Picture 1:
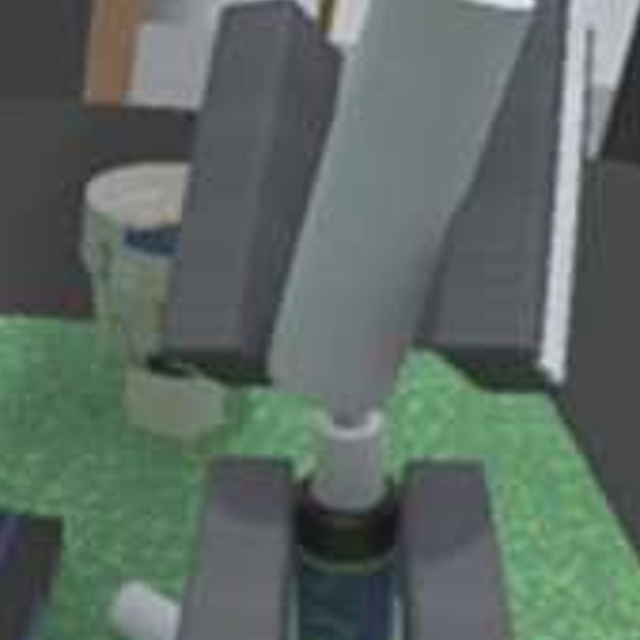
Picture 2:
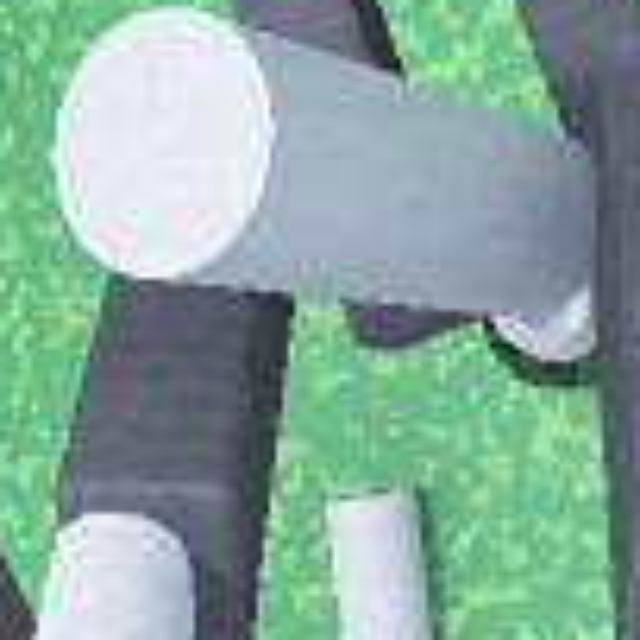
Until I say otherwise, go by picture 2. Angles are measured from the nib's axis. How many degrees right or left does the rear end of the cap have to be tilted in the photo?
15° right.
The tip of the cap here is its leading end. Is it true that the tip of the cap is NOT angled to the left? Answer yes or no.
yes
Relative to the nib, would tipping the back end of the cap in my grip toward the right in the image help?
Yes
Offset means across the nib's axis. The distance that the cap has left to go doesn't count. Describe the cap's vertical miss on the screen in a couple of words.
Too far up
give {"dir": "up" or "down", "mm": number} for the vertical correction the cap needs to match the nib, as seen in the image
{"dir": "down", "mm": 4}
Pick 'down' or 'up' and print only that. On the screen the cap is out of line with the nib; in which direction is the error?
up
